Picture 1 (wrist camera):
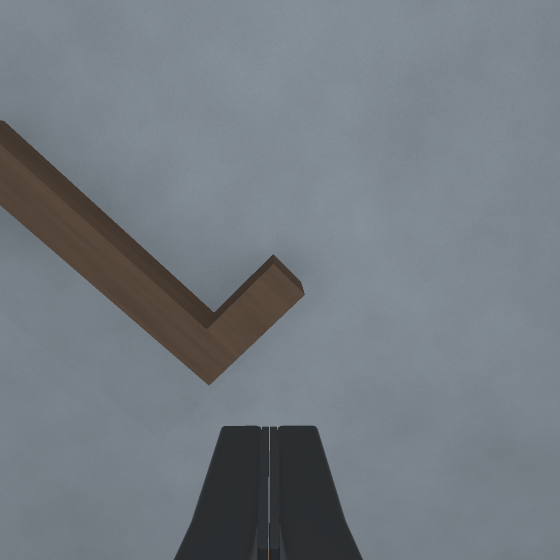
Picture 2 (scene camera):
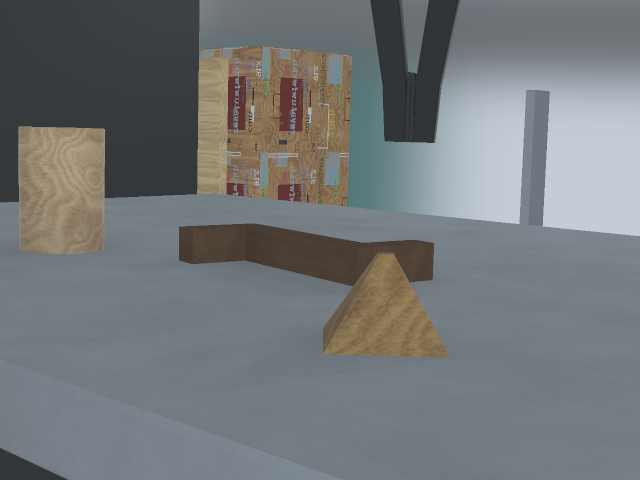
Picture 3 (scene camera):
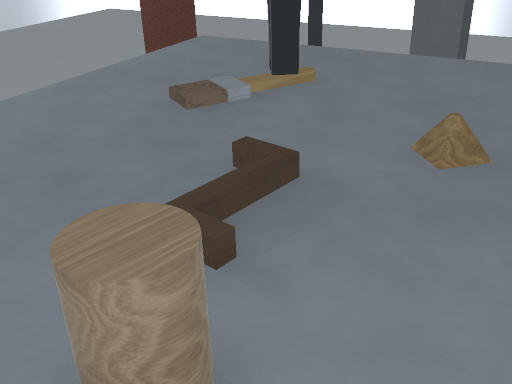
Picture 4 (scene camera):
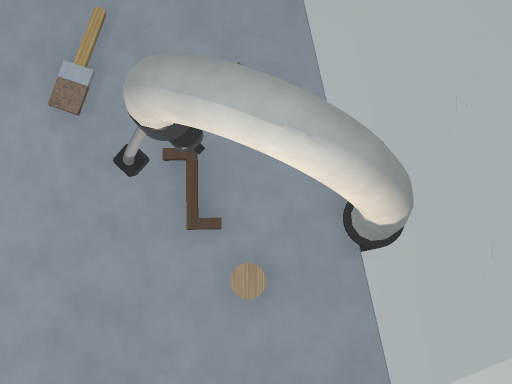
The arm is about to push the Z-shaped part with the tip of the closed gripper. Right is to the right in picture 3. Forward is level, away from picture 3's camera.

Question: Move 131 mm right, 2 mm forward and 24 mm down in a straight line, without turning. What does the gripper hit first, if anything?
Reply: Nothing
